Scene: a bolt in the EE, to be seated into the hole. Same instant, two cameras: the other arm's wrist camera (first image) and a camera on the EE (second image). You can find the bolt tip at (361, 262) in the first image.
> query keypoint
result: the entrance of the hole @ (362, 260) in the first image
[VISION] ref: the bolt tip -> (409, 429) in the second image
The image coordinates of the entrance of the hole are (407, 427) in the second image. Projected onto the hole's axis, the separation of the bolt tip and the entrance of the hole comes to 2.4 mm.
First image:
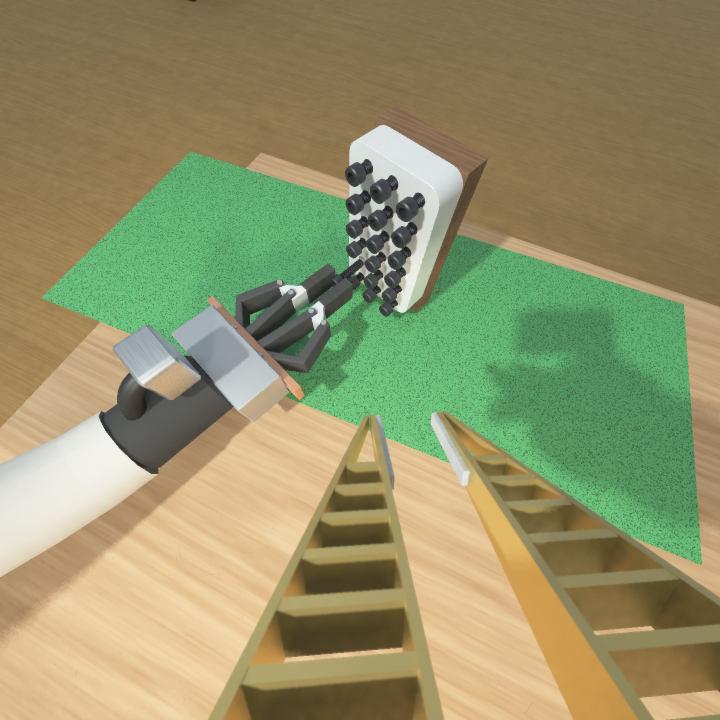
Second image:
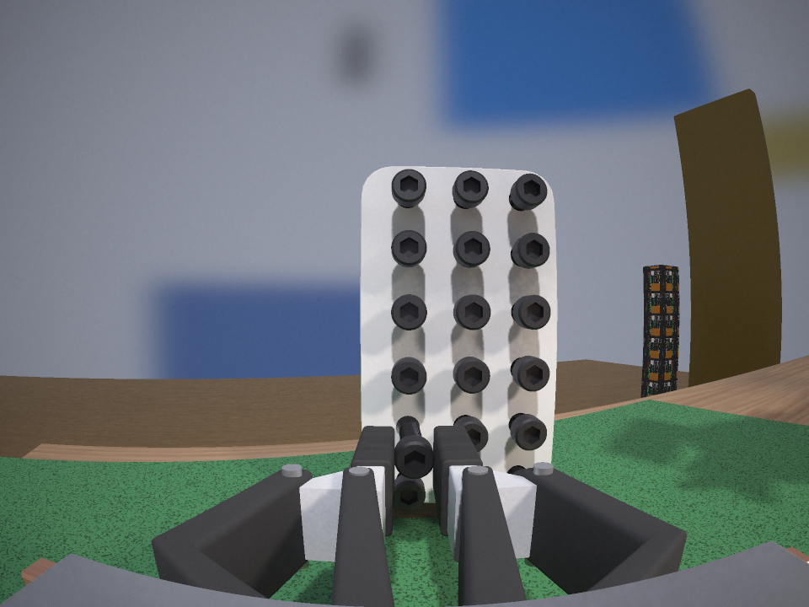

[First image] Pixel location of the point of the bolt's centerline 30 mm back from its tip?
(338, 280)
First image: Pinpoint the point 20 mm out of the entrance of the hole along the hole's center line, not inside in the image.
(347, 272)
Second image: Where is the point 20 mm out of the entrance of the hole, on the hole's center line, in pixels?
(409, 442)
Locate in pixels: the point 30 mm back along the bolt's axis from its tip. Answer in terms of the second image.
(413, 454)
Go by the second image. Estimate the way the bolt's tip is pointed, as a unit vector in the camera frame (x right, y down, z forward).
[-0.03, 0.00, 1.00]
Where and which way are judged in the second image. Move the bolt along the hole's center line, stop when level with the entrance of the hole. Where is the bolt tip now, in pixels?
(409, 428)
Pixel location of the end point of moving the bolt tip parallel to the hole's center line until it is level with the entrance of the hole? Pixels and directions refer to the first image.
(362, 261)
